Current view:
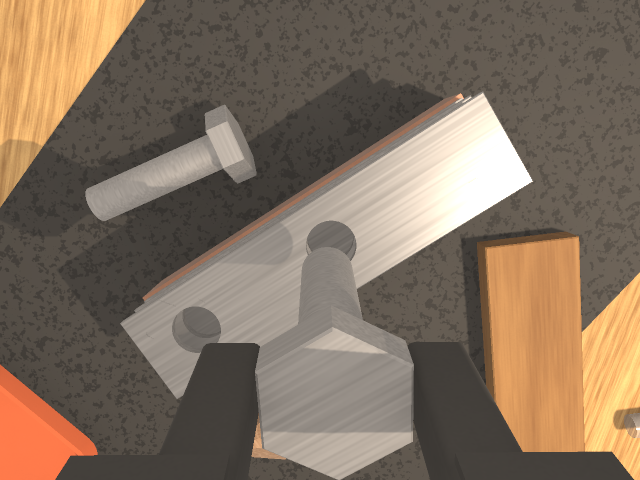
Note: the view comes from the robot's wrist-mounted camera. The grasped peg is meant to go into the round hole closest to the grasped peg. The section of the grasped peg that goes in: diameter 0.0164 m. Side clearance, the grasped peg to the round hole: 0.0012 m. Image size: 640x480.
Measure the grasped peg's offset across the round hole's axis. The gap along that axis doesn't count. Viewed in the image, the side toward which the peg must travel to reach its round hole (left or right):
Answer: Right
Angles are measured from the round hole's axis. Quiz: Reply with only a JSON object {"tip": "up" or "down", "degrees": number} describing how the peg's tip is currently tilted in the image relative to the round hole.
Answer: {"tip": "up", "degrees": 6}
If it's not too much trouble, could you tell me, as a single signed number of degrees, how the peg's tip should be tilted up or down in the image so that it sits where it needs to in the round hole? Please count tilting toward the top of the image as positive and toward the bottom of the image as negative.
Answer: -6°
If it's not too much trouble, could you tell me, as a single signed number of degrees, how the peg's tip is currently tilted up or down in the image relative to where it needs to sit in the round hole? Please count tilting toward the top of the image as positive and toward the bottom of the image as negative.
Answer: +6°
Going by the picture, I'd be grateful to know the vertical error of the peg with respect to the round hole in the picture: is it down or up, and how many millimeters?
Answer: Down, 3 mm
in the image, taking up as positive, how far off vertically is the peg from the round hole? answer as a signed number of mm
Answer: -3 mm
